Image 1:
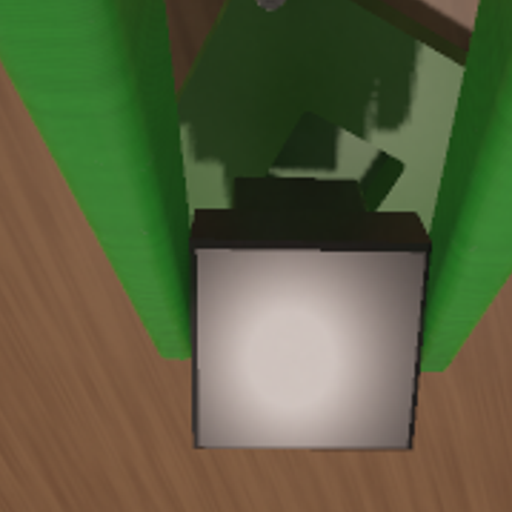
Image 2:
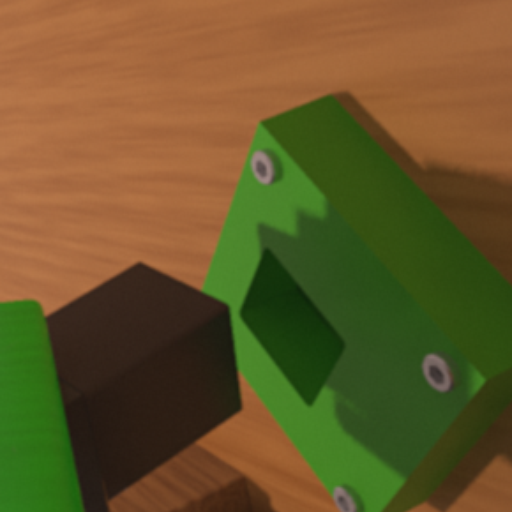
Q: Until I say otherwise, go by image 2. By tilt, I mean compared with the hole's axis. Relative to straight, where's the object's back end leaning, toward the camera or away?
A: It's leaning toward the camera.
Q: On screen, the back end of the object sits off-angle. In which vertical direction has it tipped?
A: Down
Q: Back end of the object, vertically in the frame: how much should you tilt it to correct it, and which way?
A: 7°, up
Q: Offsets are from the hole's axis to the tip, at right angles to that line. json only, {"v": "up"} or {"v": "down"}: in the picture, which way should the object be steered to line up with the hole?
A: {"v": "down"}
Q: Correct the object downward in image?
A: Yes
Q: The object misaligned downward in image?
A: No
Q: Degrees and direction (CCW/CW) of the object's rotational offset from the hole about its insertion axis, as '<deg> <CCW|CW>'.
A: 28 CCW
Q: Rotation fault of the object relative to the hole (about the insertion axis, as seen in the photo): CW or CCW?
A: CCW
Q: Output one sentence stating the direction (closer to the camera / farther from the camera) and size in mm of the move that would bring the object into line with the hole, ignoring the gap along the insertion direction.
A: Move it 2 mm farther from the camera.
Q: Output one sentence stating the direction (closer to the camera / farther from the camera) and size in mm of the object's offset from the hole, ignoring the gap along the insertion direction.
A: The object is 2 mm closer to the camera.
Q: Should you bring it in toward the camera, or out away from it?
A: Out away from it
